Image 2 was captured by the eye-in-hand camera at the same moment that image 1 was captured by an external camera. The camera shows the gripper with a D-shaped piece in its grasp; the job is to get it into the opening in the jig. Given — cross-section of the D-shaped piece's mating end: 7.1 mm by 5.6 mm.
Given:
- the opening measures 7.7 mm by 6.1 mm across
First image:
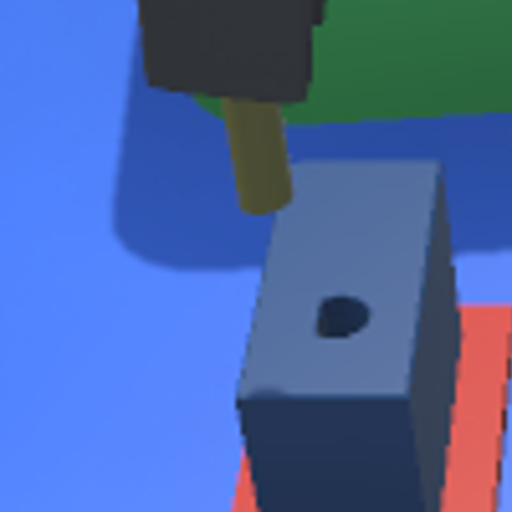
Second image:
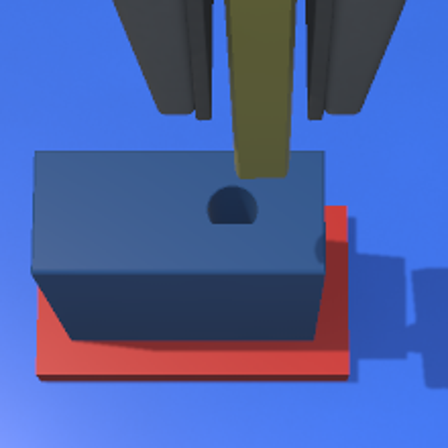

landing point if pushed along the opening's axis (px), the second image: (261, 241)
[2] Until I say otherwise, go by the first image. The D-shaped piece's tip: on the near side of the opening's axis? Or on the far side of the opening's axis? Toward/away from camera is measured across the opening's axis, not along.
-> near side
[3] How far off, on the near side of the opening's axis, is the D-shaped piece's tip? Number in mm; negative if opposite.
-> 3
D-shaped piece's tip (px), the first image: (261, 195)
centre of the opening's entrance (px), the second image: (232, 209)
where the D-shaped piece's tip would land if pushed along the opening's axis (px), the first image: (288, 341)
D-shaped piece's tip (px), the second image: (262, 163)
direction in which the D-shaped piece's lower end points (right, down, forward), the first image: [-0.04, 0.74, 0.67]
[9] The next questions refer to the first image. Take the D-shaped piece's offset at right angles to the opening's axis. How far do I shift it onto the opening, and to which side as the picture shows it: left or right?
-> 6 mm to the right
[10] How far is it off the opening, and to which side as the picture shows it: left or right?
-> 6 mm to the left
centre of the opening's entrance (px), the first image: (337, 316)
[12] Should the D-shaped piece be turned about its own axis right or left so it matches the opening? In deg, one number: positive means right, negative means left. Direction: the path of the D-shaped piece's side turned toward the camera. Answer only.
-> 0
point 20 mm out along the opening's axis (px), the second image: (228, 133)
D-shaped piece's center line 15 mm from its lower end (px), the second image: (261, 89)
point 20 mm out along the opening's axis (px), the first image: (316, 184)
